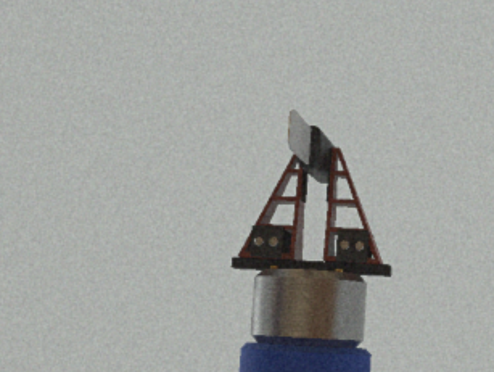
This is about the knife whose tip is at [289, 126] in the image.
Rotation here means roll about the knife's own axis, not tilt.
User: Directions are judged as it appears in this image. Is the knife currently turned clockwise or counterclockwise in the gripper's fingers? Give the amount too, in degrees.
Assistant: 0°
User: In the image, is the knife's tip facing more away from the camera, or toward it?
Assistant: toward
